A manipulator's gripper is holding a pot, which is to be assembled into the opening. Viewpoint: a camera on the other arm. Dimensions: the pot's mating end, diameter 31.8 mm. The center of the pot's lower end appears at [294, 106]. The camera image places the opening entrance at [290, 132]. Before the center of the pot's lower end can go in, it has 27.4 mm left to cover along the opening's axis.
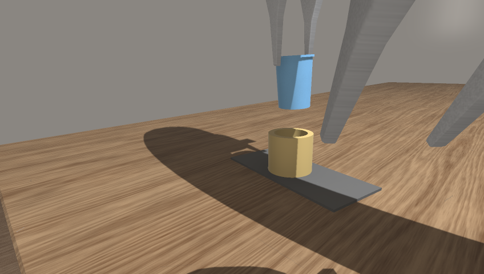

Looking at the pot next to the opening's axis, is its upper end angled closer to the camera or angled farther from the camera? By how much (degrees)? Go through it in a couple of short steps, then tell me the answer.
If it were straight, the pot would be seen about 82° from end-on
It's seen about 80° from end-on
Its upper end leans 82 - 80 = 2° closer to the camera, so its bottom points farther from the camera
So: closer, 2°
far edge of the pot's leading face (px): [294, 104]
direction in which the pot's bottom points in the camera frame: [0.06, 0.96, 0.28]
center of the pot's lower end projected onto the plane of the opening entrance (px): [293, 132]
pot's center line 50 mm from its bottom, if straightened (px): [295, 55]
